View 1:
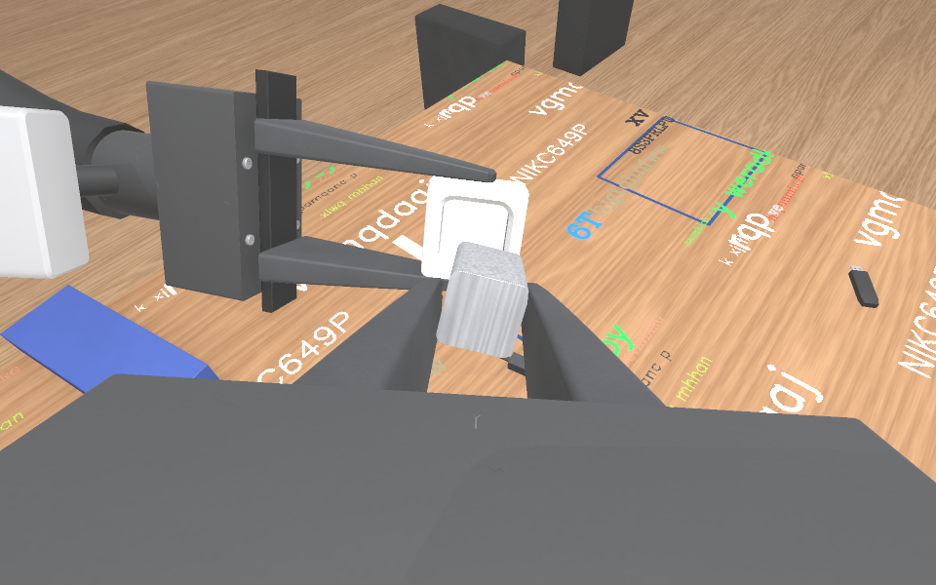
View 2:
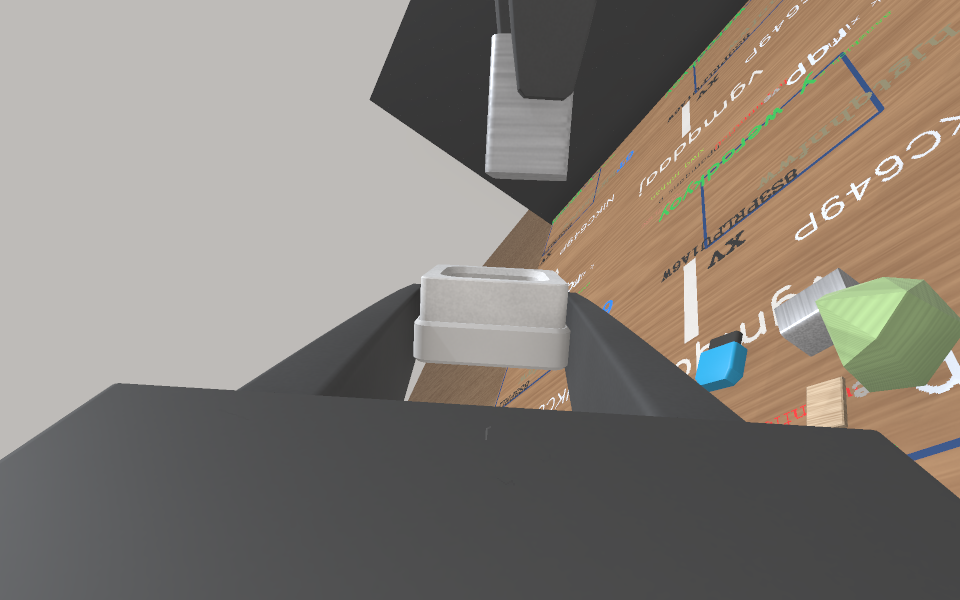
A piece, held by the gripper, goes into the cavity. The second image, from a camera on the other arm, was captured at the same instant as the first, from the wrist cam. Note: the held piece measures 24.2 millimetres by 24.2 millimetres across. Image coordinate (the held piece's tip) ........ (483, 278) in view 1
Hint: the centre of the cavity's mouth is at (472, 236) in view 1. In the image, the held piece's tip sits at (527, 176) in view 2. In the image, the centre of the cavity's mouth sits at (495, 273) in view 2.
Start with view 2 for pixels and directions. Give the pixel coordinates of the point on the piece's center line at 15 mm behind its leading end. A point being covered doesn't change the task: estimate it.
(530, 126)
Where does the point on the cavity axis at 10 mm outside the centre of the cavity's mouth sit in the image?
(496, 240)
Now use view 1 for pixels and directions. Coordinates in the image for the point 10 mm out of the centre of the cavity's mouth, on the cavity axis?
(471, 241)
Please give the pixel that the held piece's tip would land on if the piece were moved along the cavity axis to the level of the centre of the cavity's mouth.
(484, 257)
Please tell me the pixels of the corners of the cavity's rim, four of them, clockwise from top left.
(442, 198), (510, 207), (500, 272), (436, 264)
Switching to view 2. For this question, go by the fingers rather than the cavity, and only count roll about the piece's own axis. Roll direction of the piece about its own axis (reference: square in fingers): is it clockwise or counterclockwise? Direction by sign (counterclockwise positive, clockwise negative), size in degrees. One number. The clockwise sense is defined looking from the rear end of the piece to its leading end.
-11
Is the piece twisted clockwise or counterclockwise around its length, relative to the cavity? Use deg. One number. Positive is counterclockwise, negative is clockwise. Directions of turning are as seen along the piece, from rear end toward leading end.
-7
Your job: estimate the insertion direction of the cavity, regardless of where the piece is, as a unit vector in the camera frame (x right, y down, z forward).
[-0.05, 0.98, 0.17]
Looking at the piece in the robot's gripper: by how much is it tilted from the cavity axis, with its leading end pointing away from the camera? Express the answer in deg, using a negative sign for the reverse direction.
0
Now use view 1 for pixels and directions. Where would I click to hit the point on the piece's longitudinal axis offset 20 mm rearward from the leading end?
(482, 296)
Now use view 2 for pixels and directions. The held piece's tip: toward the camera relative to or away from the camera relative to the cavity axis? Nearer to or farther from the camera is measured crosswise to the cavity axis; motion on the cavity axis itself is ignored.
away
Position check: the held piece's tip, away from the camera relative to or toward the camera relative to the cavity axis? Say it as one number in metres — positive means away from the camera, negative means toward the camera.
0.0065
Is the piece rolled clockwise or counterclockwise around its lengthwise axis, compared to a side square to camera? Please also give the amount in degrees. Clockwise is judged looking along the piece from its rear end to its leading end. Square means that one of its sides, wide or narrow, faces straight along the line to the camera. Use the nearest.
4 degrees clockwise
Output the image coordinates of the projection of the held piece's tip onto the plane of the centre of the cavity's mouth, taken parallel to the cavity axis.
(521, 272)
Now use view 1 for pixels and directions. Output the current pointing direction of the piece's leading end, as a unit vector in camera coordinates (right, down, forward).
[0.05, -0.34, 0.94]
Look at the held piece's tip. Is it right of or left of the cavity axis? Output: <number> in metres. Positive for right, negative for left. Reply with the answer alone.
0.0053
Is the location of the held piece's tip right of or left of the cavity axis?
right
